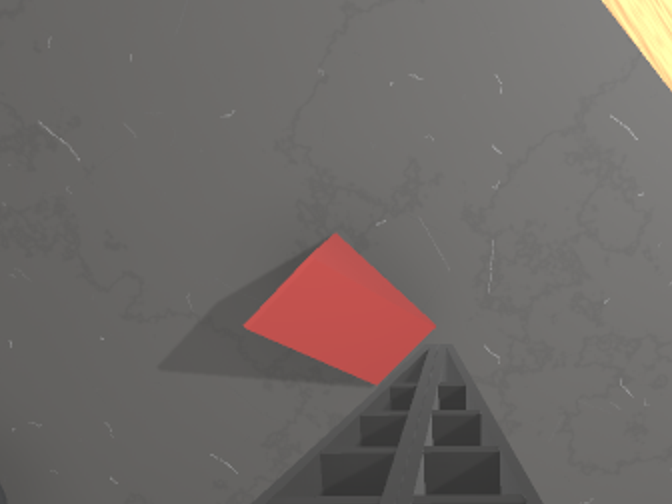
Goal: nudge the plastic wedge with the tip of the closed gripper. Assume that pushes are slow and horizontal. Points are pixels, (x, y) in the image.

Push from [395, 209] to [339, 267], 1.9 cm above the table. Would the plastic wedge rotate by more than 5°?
Yes
